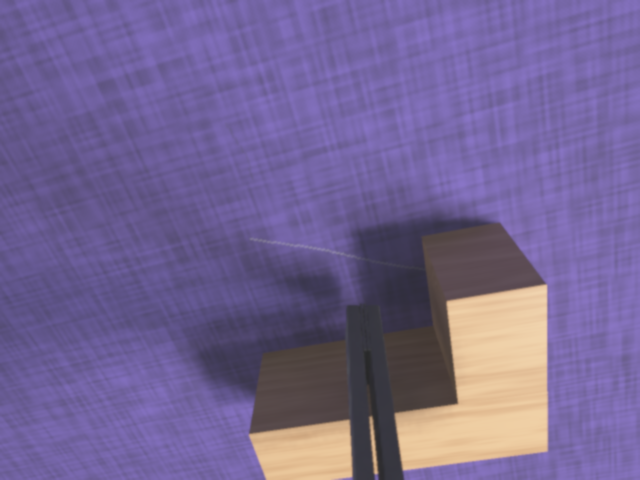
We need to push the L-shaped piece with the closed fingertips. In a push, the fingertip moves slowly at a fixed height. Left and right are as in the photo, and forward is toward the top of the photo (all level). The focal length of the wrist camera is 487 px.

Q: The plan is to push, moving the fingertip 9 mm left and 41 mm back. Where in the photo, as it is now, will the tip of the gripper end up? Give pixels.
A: (330, 424)

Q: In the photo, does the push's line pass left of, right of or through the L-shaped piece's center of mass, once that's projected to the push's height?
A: Left of it

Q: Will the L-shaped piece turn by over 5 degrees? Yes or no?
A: Yes
